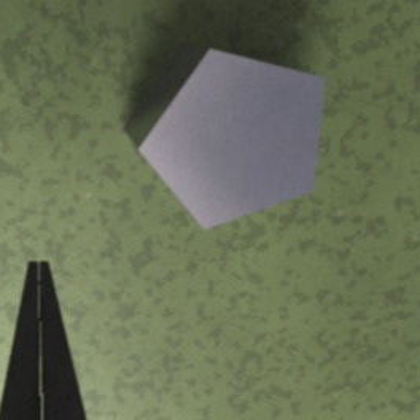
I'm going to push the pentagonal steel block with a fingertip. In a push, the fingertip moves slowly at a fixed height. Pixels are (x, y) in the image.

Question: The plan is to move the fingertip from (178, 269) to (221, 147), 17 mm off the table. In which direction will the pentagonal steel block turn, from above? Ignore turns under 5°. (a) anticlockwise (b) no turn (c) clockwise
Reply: b
